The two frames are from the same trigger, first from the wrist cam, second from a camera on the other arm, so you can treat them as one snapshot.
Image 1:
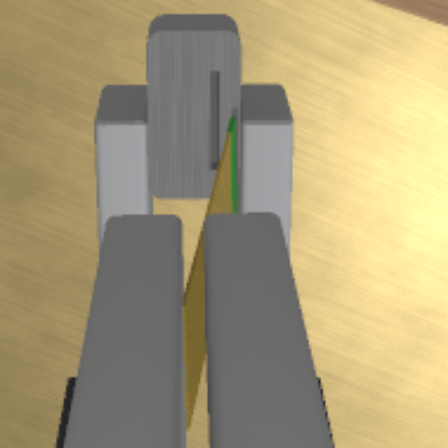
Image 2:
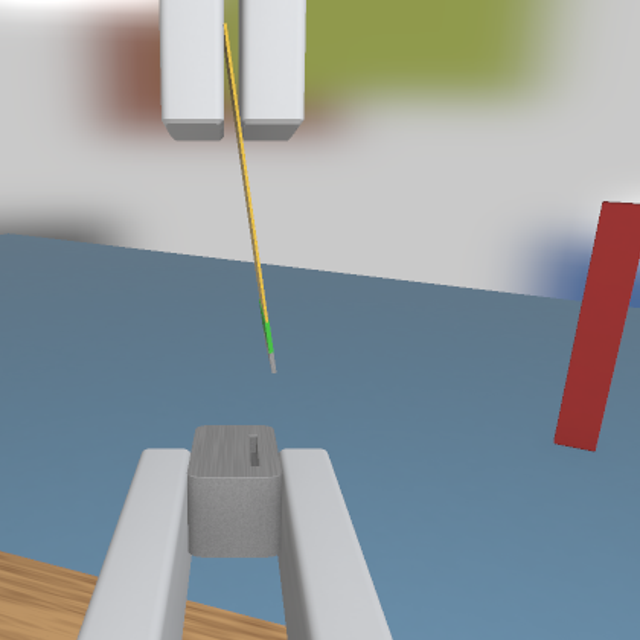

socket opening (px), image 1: [214, 121]
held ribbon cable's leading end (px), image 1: [236, 156]
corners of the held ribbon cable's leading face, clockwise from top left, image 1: [233, 107], [238, 107], [239, 204], [234, 204]
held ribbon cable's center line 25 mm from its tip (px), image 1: [219, 228]
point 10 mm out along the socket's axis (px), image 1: [216, 137]
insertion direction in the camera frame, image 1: [0.01, -0.29, 0.96]
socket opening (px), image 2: [254, 449]
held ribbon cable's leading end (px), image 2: [270, 357]
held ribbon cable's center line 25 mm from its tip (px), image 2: [252, 233]
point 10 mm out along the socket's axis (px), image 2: [254, 402]
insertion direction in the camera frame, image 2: [0.00, 0.98, 0.20]
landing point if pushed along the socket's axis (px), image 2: [269, 450]
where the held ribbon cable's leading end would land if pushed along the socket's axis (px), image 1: [231, 124]
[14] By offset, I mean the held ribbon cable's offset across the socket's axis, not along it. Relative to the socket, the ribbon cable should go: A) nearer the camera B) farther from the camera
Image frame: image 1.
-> A
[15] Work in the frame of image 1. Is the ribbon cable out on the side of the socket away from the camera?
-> Yes
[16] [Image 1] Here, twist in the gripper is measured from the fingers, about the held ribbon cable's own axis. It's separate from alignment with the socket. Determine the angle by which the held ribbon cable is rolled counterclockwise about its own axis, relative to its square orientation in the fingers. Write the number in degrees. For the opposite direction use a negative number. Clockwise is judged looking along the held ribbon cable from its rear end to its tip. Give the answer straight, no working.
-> +0.6
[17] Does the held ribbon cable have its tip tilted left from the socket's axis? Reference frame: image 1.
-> no
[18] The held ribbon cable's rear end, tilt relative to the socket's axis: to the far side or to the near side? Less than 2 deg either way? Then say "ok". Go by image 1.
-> far side
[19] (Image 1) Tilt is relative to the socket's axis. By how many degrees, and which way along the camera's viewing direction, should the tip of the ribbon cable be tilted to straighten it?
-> 6.6° away from the camera
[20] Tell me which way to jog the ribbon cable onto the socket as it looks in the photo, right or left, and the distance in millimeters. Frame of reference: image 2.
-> Left, 3 millimeters
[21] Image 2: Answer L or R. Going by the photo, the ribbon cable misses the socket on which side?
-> R
